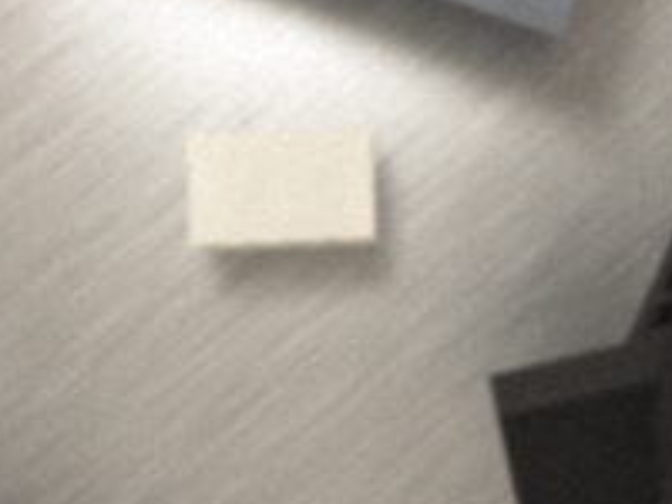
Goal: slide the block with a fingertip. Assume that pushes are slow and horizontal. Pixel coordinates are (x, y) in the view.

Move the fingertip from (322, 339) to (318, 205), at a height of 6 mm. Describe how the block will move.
It slides, and turns counterclockwise by about 20° (seen from above).
